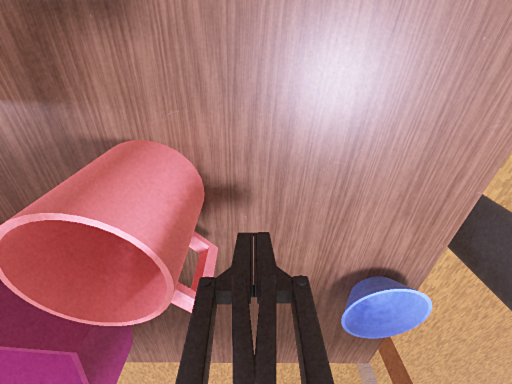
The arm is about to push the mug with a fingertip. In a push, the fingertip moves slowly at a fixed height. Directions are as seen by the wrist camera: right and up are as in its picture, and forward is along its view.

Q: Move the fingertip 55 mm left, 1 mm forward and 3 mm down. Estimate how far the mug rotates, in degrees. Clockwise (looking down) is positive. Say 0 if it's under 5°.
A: 0
